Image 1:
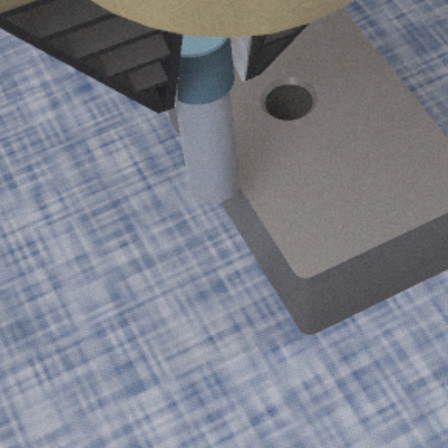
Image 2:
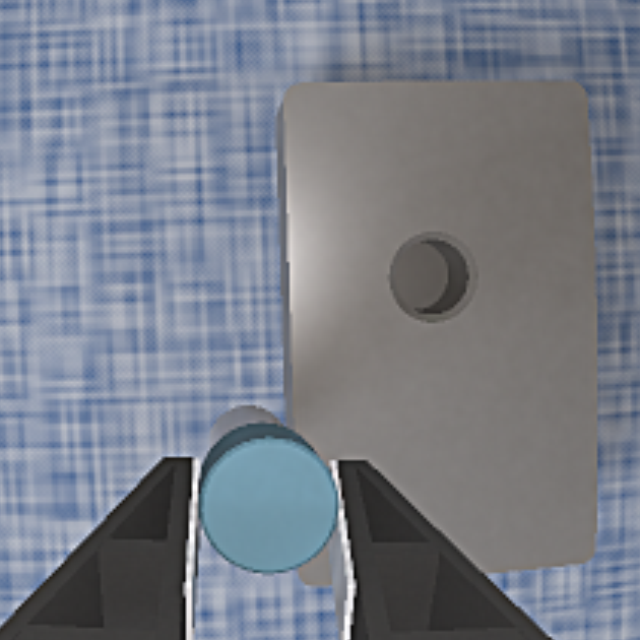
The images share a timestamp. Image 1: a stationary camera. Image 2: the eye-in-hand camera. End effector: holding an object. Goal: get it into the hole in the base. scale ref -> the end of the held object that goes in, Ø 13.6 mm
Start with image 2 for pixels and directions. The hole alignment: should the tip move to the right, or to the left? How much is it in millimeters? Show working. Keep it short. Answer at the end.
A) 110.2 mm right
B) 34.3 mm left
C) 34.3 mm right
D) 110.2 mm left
Tip at (248, 444), hole at (433, 277)
Gap along the axis ≈ 13.1 mm
Pushed straight in, it lands at (246, 431)
Its miss has a component of 187.8 px to the left
Scale that way ≈ 5.47 px/mm
Offset = 187.8 / 5.47 = 34.3 mm
Answer: C

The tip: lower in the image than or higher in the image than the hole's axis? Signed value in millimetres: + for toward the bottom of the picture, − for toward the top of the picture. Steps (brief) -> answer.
Tip at (248, 444), hole at (433, 277)
Gap along the axis ≈ 13.1 mm
Pushed straight in, it lands at (246, 431)
Its miss has a component of 153.5 px toward the bottom of the picture
Scale that way ≈ 5.47 px/mm
Offset = 153.5 / 5.47 = 28.1 mm
Answer: 28.1

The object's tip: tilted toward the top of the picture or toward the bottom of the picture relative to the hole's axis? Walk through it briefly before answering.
Tip at (248, 444)
50 mm back along its center line: (267, 501)
If it were straight, that would be at (258, 518)
The difference has a component of 16.4 px toward the top of the picture
At about 7.92 px/mm, that's 16.4 / 7.92 = 2.1 mm
Its back end leans asin(2.1 / 50) = 2° that way, so its tip points toward the bottom of the picture
Answer: Down

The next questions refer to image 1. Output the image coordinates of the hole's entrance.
(288, 98)

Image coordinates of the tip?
(214, 183)

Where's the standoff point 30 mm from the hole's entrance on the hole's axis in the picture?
(282, 24)

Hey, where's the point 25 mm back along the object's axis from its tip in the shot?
(205, 116)

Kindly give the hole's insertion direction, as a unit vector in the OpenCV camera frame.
[0.05, 0.64, 0.77]

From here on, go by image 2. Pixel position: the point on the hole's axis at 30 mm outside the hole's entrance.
(473, 280)

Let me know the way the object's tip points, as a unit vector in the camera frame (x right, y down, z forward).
[-0.06, 0.09, 0.99]

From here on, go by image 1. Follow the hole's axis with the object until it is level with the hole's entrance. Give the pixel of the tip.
(219, 213)
